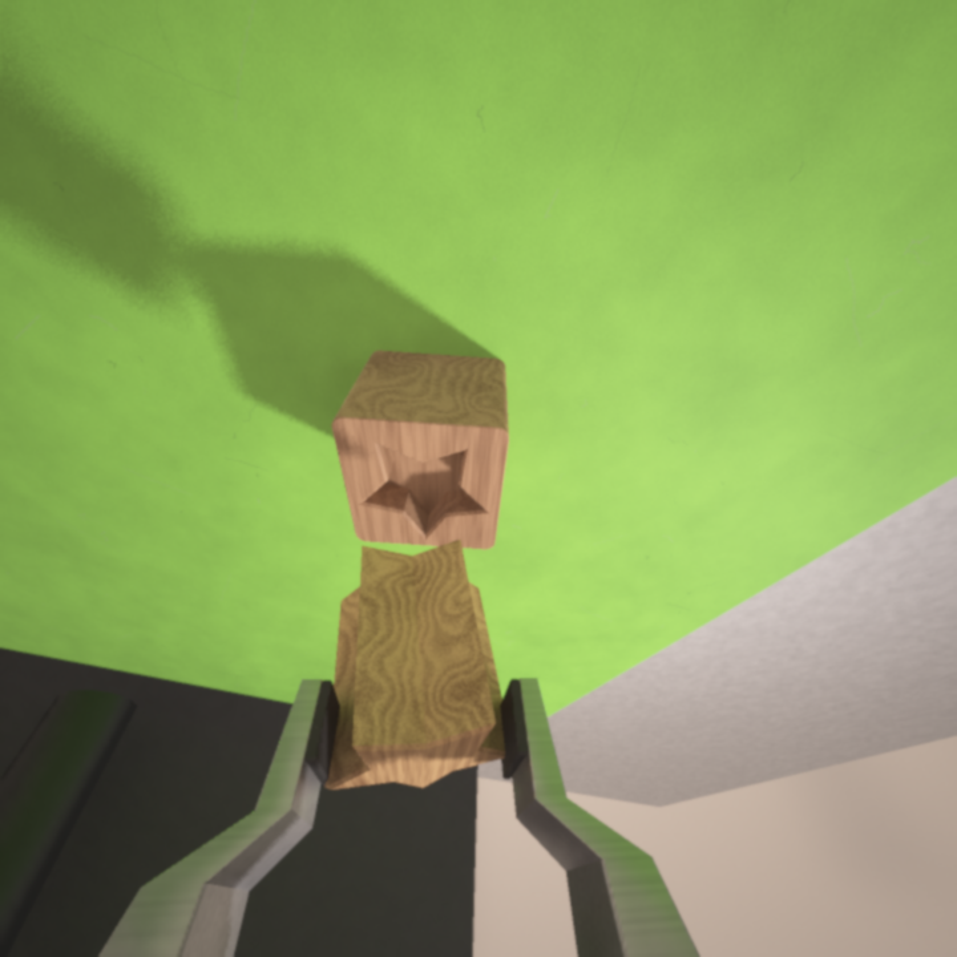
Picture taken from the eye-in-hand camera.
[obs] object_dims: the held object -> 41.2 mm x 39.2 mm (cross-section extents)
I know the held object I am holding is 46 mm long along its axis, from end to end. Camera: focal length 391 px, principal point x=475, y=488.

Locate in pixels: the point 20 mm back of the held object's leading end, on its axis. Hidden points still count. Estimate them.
x=416, y=645

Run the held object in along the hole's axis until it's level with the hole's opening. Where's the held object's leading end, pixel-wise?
x=428, y=492

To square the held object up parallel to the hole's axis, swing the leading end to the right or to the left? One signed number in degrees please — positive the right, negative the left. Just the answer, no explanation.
12

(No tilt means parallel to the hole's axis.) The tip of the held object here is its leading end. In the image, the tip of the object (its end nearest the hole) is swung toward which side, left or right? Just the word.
left

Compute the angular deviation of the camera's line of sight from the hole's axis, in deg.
43

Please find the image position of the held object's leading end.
x=412, y=579

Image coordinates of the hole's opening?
x=423, y=493

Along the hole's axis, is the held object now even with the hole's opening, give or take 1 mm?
no

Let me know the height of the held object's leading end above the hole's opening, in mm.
38

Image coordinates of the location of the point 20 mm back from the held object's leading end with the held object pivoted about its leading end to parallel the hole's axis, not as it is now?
x=399, y=645

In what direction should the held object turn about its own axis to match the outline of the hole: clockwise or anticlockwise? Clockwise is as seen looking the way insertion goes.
anticlockwise

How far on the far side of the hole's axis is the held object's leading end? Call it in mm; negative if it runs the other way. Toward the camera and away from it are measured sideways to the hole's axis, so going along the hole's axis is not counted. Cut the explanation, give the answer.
-1
